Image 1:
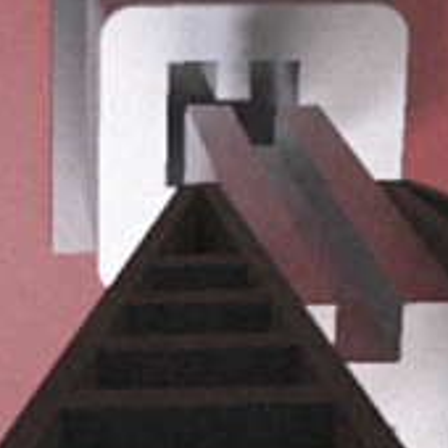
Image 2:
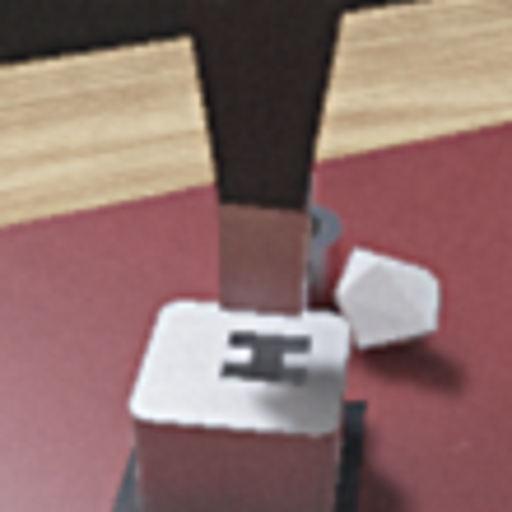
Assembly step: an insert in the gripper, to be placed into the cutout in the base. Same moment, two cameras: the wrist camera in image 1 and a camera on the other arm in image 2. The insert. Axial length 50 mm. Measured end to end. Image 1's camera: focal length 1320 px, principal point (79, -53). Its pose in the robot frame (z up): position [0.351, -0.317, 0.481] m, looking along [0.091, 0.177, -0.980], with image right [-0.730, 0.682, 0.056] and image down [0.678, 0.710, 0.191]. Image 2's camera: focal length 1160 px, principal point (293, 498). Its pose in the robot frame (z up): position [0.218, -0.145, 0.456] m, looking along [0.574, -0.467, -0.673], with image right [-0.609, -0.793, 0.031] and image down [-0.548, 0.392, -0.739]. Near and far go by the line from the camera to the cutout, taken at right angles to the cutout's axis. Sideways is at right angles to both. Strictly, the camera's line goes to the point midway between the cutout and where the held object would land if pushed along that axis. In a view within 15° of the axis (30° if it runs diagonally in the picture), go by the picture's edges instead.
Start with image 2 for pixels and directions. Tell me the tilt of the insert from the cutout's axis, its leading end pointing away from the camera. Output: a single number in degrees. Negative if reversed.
-0.2
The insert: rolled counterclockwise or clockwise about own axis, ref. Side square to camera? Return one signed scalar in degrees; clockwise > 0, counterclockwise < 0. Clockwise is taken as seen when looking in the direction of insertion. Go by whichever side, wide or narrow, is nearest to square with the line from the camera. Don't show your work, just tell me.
6.3
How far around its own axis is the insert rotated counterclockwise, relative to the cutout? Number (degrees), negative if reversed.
0.0
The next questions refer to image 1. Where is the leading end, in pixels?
(251, 168)
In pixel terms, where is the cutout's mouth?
(232, 124)
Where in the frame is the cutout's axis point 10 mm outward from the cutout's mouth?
(246, 151)
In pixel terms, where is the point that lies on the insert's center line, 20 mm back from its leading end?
(286, 239)
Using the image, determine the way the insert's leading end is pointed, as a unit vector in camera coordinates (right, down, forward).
[-0.05, -0.19, 0.98]
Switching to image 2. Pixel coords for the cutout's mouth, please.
(266, 357)
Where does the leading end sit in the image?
(265, 293)
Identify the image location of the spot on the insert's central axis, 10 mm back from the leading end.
(266, 246)
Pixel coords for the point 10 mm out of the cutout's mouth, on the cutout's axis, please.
(267, 313)
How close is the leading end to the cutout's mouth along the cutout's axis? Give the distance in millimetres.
14.4 mm
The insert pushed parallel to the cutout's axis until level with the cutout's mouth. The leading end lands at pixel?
(264, 356)
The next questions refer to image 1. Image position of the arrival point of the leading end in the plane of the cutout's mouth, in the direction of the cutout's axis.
(230, 128)
